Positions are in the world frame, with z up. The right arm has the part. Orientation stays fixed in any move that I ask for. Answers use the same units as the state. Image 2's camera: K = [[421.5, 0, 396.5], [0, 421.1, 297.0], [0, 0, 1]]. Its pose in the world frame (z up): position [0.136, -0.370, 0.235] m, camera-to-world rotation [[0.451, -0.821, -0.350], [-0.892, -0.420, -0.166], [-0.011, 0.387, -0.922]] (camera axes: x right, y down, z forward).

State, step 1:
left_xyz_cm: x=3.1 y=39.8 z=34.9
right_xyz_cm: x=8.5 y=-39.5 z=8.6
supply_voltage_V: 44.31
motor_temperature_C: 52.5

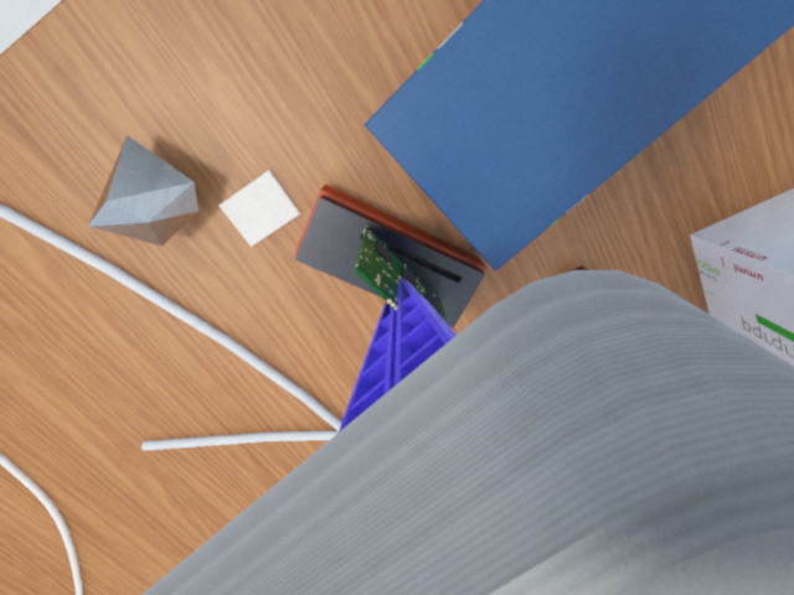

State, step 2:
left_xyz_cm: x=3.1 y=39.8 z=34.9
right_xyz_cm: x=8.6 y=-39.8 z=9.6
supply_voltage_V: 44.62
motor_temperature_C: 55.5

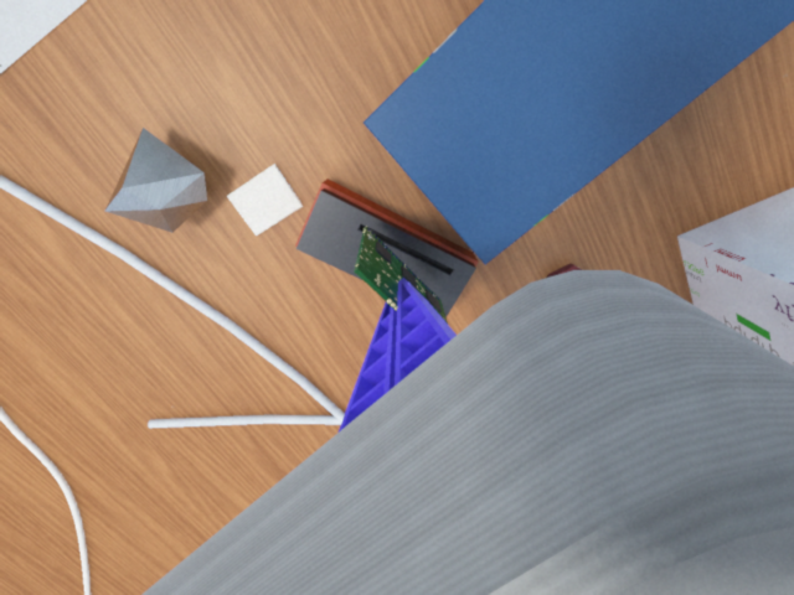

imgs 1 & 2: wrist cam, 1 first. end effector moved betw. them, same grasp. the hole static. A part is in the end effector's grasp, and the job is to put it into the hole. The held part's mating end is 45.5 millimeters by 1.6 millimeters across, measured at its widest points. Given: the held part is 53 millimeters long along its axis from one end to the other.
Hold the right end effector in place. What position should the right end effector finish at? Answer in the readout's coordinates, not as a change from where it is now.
x=8.6 y=-39.8 z=9.6
